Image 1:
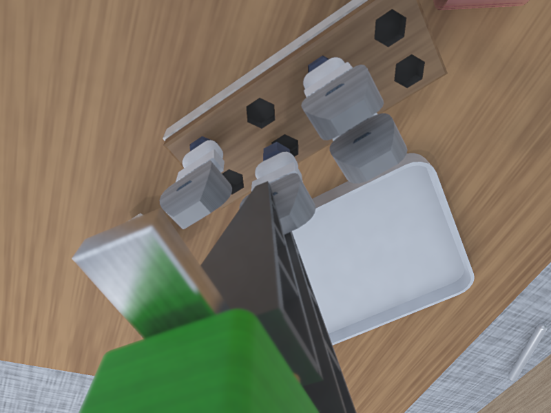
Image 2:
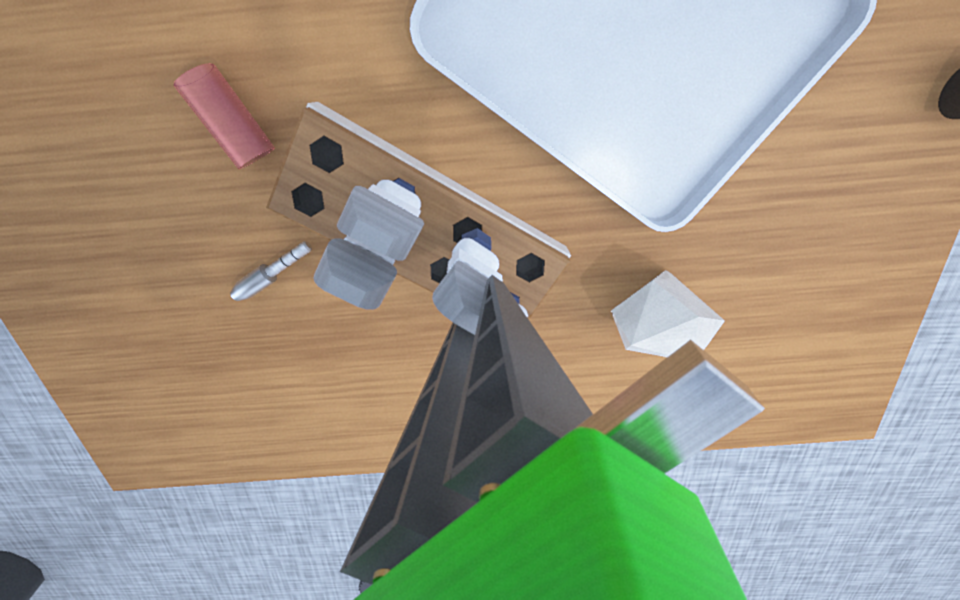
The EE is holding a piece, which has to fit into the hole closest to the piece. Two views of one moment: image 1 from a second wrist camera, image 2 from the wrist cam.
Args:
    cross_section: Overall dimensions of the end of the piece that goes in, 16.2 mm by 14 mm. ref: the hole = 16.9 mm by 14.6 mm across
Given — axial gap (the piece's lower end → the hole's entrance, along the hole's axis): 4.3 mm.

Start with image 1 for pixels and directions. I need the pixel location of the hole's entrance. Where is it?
[285, 148]

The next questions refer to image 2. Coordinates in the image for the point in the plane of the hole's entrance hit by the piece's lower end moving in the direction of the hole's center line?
[475, 240]

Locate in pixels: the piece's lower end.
[475, 243]

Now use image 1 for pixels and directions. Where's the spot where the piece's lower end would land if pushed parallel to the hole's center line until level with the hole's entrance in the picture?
[275, 151]

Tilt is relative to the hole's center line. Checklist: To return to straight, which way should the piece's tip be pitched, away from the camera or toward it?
The tip should be pitched 2.8° toward the camera.

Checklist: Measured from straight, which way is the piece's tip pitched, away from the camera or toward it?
The tip is pitched 2.8° away from the camera.

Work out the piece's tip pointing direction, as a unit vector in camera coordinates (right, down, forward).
[0.00, -0.51, 0.86]

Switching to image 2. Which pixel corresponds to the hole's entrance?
[467, 233]

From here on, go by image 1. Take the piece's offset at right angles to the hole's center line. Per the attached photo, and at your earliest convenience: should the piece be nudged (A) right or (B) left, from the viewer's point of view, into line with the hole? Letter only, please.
A

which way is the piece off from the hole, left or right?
left

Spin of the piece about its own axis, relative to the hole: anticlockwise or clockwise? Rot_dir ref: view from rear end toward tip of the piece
clockwise

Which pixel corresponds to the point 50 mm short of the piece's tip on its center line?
[277, 201]

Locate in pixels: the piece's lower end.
[276, 155]

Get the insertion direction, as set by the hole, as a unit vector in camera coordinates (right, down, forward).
[-0.06, -0.54, 0.84]

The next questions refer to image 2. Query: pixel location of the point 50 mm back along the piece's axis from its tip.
[474, 294]

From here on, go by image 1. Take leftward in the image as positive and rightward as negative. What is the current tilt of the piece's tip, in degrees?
-3.1°

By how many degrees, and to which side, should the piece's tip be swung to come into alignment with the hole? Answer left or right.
3.1 degrees, left

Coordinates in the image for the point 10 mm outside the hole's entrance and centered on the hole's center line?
[286, 156]

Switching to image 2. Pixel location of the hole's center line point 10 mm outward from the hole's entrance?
[467, 239]

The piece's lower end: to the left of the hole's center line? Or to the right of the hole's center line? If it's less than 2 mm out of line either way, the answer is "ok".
right

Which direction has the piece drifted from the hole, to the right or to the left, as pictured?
It has drifted to the right.
